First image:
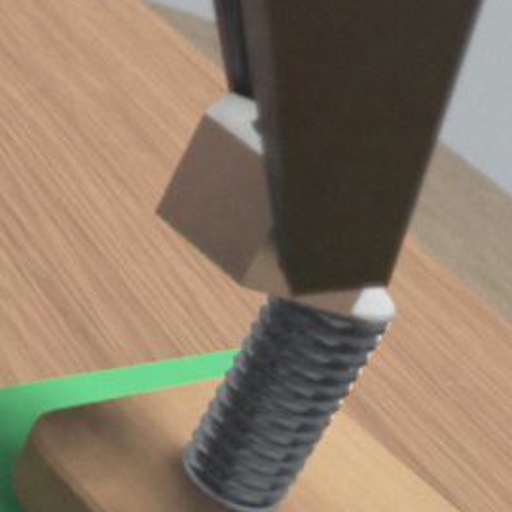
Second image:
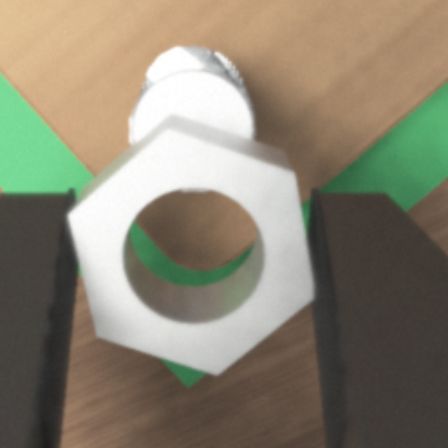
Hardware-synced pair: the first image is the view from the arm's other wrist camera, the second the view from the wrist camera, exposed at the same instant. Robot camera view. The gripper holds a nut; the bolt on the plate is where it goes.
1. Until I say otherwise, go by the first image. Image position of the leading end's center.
(260, 247)
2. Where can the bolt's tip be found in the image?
(344, 282)
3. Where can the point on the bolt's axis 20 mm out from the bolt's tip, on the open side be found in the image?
(422, 147)
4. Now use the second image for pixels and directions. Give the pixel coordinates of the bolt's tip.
(192, 130)
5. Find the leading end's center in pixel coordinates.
(193, 225)
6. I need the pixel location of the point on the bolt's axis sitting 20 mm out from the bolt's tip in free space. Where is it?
(192, 162)
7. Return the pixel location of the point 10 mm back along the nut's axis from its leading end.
(193, 248)
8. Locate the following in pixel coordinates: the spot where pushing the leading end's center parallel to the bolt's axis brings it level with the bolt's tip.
(193, 225)
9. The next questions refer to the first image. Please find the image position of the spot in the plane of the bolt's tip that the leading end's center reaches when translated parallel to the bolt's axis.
(260, 248)
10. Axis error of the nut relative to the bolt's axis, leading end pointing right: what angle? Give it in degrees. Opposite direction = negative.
0
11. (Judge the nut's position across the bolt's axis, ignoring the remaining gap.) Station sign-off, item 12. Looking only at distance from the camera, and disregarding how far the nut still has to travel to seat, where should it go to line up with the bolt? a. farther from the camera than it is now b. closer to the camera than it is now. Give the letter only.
a
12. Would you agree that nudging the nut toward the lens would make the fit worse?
Yes
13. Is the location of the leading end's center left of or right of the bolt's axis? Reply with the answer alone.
left
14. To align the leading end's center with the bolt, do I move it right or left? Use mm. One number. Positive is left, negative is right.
-11.2
